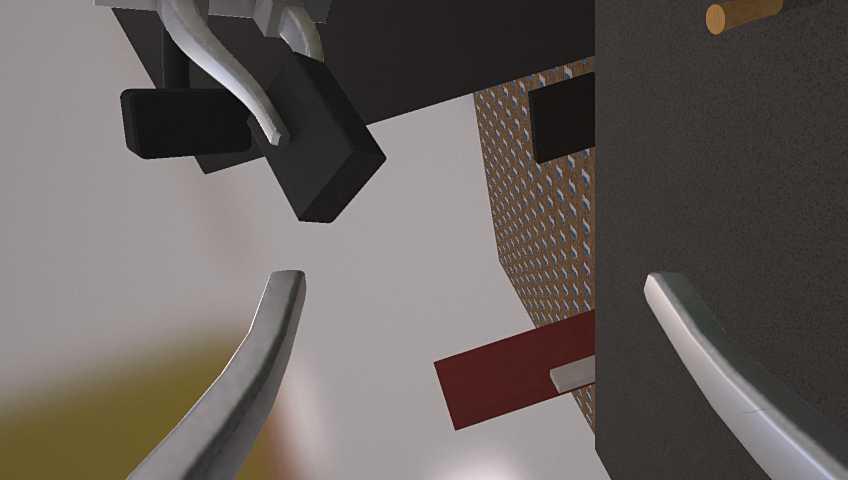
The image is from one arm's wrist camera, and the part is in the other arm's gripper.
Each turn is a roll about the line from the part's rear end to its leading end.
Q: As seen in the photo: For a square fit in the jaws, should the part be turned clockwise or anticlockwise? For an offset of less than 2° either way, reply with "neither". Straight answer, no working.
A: anticlockwise
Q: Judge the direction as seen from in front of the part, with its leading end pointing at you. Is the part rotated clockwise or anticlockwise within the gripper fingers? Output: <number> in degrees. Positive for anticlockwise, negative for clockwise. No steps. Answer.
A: -19
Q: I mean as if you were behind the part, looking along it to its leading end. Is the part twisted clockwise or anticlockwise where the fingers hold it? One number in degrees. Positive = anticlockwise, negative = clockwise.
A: 19
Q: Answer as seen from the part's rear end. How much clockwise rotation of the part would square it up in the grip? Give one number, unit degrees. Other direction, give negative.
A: 19
